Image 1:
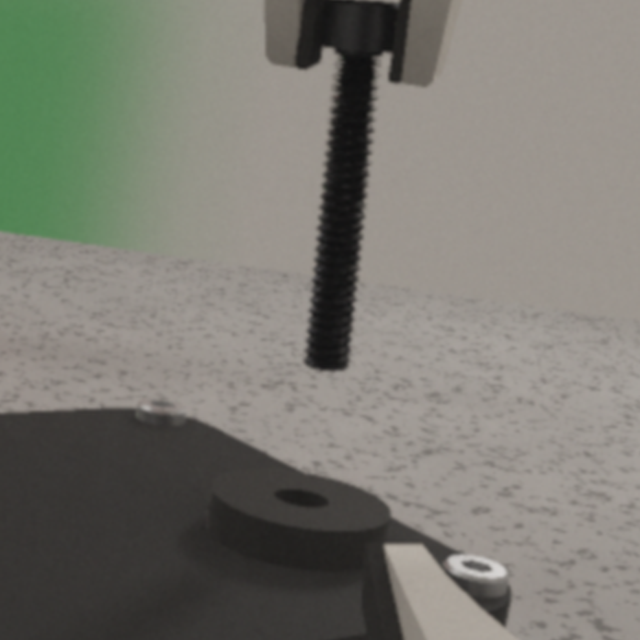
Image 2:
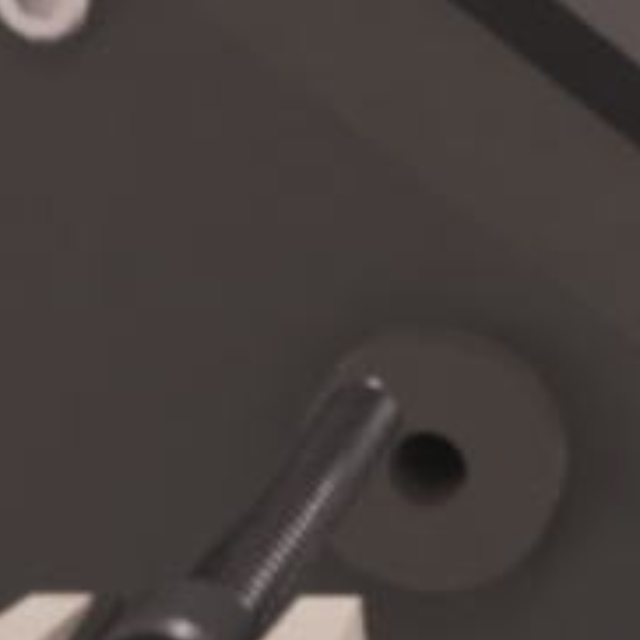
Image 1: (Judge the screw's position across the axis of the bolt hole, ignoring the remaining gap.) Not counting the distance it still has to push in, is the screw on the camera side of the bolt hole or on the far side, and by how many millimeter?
On the far side, 8 mm.

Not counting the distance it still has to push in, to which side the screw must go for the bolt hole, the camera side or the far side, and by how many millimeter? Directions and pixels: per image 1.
To the camera side, 8 mm.

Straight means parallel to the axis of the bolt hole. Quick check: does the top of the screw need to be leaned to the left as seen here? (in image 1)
No.

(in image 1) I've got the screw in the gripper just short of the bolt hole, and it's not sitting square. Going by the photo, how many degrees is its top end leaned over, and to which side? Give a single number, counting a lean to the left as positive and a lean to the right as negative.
3°

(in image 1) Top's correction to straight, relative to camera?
3° away from the camera.

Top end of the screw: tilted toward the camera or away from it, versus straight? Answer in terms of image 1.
Toward
